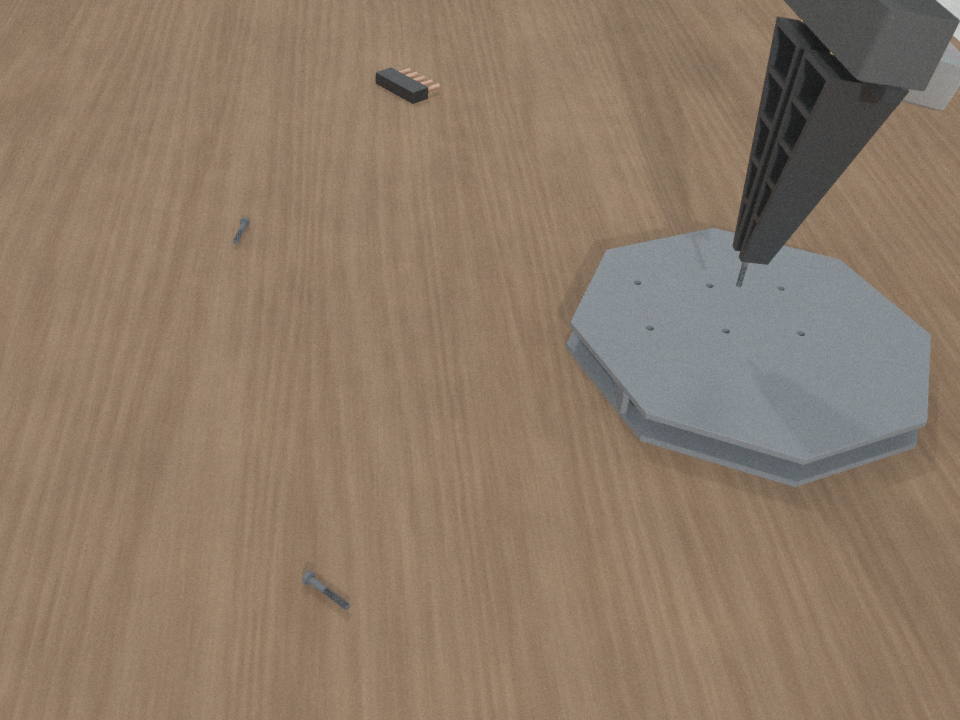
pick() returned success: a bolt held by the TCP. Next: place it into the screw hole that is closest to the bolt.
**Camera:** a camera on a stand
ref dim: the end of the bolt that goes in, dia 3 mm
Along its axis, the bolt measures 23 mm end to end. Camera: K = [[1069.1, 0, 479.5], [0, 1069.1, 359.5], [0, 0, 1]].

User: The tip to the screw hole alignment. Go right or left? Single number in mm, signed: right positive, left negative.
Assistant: 0.1
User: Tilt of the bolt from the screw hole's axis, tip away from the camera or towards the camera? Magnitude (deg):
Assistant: 0 deg
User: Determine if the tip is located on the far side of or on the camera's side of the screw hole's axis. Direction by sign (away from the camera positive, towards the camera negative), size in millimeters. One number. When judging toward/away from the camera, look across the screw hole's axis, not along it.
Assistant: -0.6
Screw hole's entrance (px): [725, 330]
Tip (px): [738, 285]
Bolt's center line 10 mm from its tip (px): [743, 269]
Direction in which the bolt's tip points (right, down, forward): [-0.08, 0.77, 0.63]
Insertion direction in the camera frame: [-0.08, 0.77, 0.63]
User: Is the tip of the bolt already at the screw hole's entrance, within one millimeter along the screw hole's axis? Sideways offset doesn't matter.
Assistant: No
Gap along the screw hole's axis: 29.3 mm
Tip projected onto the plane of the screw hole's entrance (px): [725, 331]
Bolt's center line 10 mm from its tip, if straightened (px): [743, 269]
